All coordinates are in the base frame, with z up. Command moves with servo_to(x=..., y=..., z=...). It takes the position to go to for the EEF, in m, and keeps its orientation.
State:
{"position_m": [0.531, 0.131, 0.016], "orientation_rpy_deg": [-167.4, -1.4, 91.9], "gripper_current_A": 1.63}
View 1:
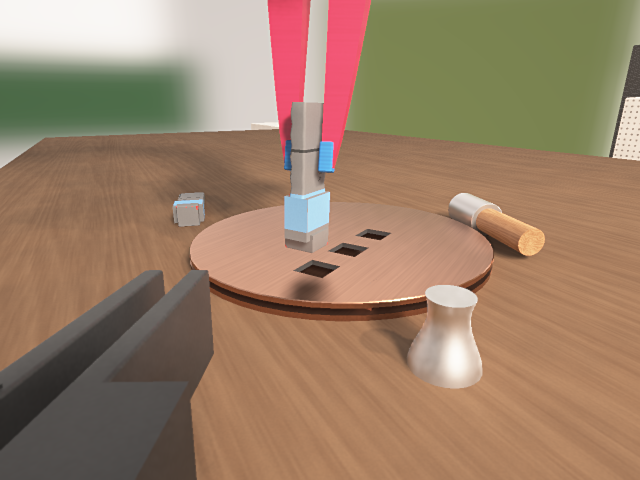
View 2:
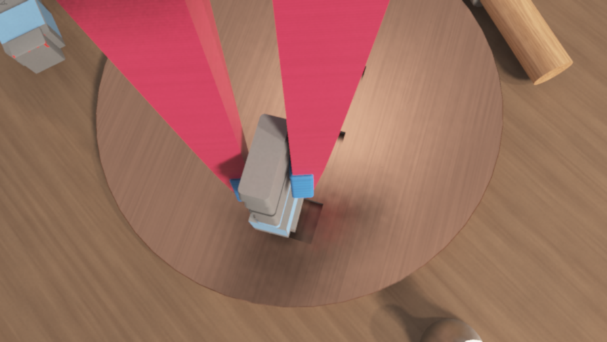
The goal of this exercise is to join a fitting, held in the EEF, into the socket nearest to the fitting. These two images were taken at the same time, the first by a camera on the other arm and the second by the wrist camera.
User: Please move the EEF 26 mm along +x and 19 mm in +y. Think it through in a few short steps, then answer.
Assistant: Now at [0.531, 0.131, 0.016]
Move by [0.026, 0.019, 0.000]
x: 0.531 + 0.026 = 0.557
y: 0.131 + 0.019 = 0.150
z: 0.016 + 0.000 = 0.016
Answer: servo_to(x=0.557, y=0.150, z=0.016)
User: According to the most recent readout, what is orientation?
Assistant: [-167.4, -1.4, 91.9]
